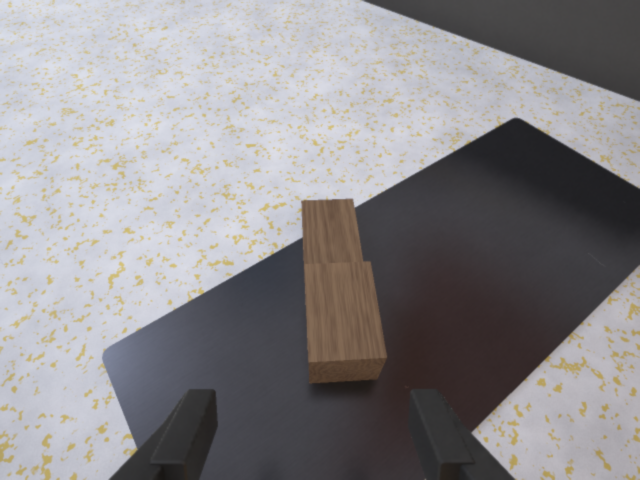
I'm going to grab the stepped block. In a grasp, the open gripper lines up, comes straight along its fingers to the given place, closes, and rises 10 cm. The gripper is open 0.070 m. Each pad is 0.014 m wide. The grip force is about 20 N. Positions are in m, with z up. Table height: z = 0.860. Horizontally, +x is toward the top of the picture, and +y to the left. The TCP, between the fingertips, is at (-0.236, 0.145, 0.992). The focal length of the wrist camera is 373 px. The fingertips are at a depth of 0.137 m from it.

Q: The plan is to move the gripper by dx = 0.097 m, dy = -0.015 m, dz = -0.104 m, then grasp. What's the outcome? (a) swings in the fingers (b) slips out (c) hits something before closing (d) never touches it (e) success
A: e
